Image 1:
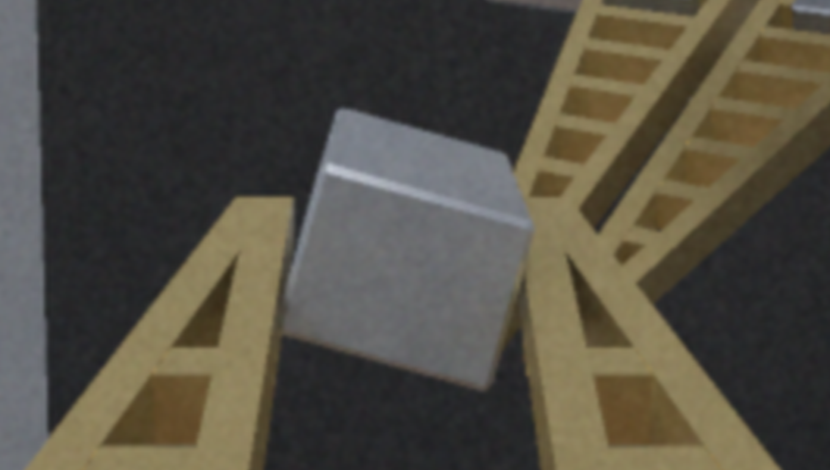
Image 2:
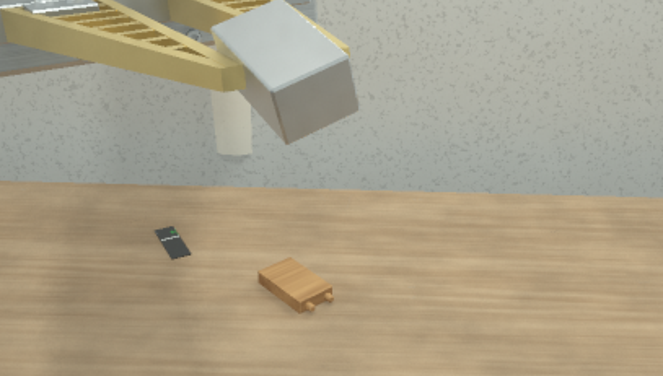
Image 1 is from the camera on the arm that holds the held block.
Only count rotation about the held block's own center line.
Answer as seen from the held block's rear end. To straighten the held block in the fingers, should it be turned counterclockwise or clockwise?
Counterclockwise
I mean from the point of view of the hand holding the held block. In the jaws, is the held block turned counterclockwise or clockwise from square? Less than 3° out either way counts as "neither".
Clockwise
